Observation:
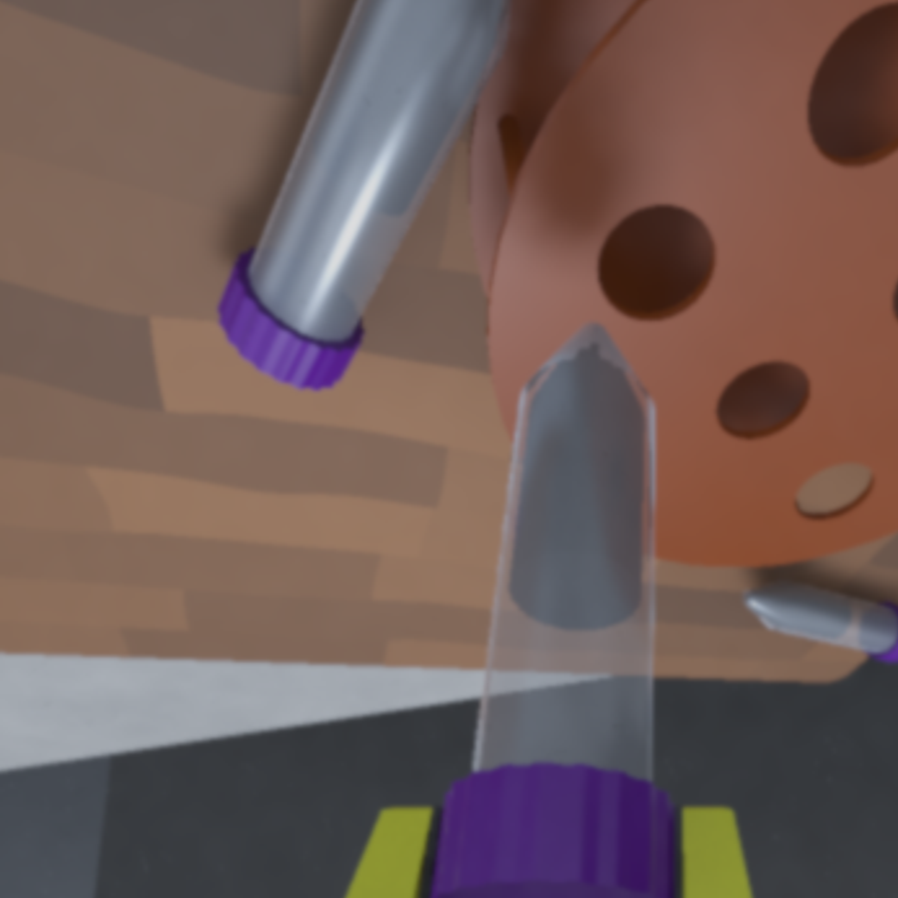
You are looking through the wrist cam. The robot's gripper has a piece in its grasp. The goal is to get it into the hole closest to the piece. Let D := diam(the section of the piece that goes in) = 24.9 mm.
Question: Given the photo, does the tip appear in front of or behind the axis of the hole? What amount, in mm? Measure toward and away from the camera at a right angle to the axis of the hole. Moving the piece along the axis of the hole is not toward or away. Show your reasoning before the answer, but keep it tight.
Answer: Tip at [593, 336], hole at [656, 267]
Gap along the axis ≈ 20.7 mm
Pushed straight in, it lands at [578, 268]
Its miss has a component of 21.8 px toward the viewer
Scale that way ≈ 4.52 px/mm
Offset = 21.8 / 4.52 = 4.8 mm
Final answer: In front, 4.8 mm
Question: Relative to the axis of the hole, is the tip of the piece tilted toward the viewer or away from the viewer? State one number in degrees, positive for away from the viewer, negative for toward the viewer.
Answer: 4
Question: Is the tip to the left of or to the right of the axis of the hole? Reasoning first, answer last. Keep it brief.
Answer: Tip at [593, 336], hole at [656, 267]
Gap along the axis ≈ 20.7 mm
Pushed straight in, it lands at [578, 268]
Its miss has a component of 76.8 px to the left
Scale that way ≈ 4.78 px/mm
Offset = 76.8 / 4.78 = 16.1 mm
Final answer: Left
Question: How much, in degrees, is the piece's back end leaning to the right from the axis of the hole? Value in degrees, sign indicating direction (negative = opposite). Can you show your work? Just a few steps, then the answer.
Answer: Tip at [593, 336]
50 mm back along its center line: [579, 535]
If it were straight, that would be at [637, 538]
The difference has a component of 53.7 px to the left
At about 5.91 px/mm, that's 53.7 / 5.91 = 9.1 mm
Its back end leans asin(9.1 / 50) = 10° that way, so its tip points to the right
Final answer: -10
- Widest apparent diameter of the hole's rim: 124 px
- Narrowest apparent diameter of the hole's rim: 110 px
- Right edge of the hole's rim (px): [715, 249]
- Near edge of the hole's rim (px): [644, 207]
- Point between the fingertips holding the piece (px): [561, 813]
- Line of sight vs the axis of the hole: 36 degrees
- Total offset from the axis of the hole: 16.8 mm
